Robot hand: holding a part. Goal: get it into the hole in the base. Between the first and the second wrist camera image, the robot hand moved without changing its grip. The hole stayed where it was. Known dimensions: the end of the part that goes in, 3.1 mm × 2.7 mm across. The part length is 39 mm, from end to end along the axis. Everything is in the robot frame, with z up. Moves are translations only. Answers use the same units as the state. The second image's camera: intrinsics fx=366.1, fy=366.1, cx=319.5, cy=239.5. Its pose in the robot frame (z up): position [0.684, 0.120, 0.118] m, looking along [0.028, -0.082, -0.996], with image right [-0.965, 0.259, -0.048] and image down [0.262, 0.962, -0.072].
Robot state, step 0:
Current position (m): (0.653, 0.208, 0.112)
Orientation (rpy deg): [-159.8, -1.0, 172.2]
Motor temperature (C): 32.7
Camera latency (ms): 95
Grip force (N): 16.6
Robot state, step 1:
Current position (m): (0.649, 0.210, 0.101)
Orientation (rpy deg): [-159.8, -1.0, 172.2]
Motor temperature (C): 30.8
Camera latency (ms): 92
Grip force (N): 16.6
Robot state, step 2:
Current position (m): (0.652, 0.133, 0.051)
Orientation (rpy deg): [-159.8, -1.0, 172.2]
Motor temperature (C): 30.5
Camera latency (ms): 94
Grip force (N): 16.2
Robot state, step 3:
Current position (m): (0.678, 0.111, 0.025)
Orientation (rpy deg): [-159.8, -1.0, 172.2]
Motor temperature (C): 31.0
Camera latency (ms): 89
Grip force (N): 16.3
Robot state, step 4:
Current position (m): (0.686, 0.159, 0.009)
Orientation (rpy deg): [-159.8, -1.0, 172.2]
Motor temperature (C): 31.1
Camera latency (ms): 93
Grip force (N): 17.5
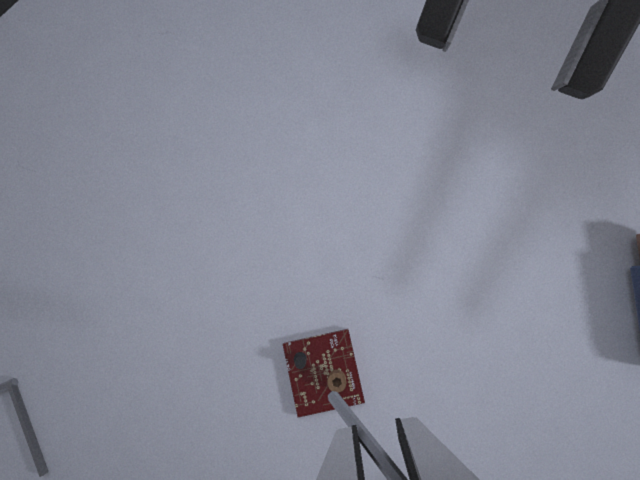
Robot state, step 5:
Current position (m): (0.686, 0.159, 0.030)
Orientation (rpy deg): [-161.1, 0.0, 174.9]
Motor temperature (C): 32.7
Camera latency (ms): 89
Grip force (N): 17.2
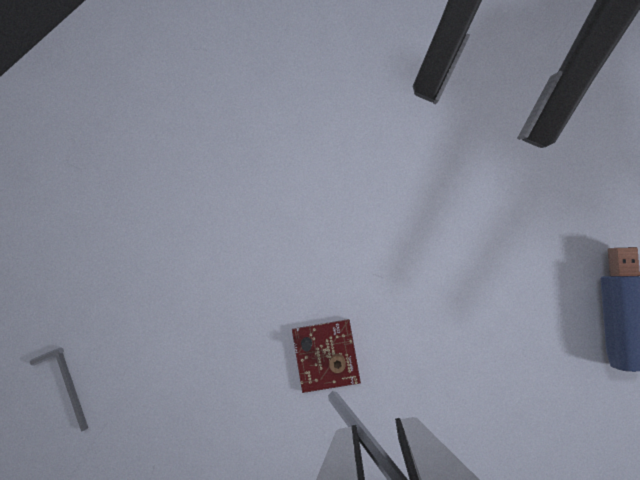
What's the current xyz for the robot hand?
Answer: (0.686, 0.159, 0.030)

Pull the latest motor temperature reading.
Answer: 32.7 C

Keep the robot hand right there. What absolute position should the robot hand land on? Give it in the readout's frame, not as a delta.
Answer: (0.686, 0.159, 0.030)

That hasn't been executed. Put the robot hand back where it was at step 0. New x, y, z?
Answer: (0.653, 0.208, 0.112)
